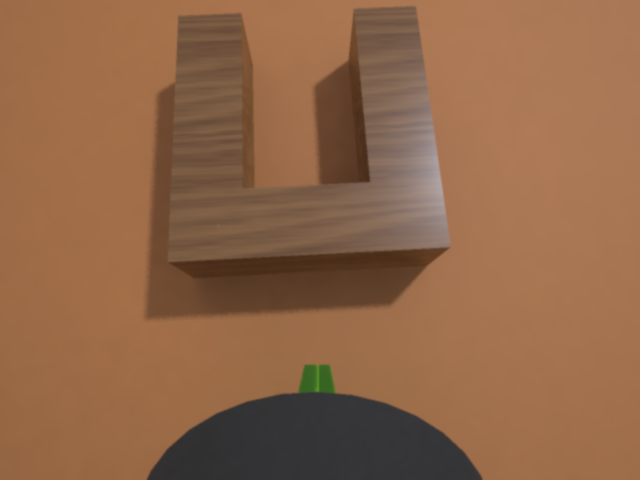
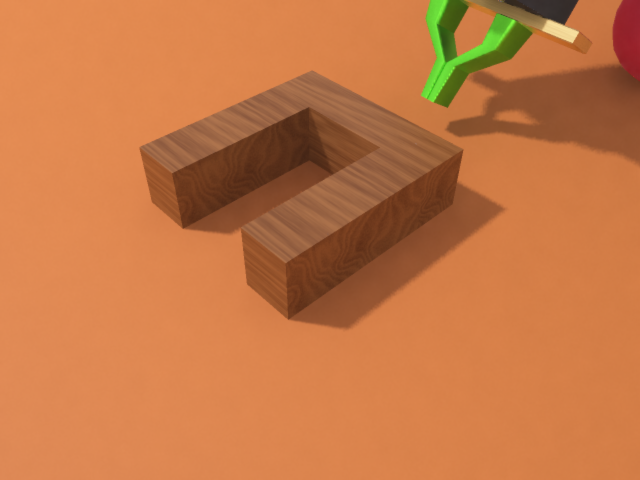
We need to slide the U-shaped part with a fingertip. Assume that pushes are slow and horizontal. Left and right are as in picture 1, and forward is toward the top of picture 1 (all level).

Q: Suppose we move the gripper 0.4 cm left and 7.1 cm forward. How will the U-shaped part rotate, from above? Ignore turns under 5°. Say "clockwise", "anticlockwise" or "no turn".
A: no turn

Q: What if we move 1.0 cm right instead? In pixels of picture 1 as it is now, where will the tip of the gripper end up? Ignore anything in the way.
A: (346, 383)

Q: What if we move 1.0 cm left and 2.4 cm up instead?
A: (282, 389)
